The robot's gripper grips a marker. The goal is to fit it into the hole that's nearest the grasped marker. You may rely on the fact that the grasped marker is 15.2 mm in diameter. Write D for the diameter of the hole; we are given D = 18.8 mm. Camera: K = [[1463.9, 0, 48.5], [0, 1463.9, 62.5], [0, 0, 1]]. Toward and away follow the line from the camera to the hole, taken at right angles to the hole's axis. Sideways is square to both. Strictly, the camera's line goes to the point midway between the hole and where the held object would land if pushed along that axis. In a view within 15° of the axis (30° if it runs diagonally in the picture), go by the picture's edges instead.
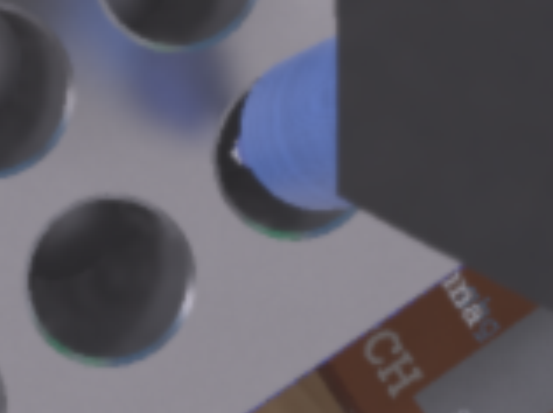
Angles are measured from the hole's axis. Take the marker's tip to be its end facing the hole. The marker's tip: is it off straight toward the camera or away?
Away, by 5°.

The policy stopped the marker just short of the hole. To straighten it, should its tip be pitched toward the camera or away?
Its tip should be pitched toward the camera.

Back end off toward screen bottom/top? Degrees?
Toward screen top, 10°

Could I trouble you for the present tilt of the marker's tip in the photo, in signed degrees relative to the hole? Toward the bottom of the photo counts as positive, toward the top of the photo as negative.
+10°

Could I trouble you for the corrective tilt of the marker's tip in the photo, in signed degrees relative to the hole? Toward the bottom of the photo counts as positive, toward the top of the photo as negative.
-10°

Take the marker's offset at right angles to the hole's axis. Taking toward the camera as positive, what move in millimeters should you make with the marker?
-6.5 mm

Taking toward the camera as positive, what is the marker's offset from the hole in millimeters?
6.5 mm
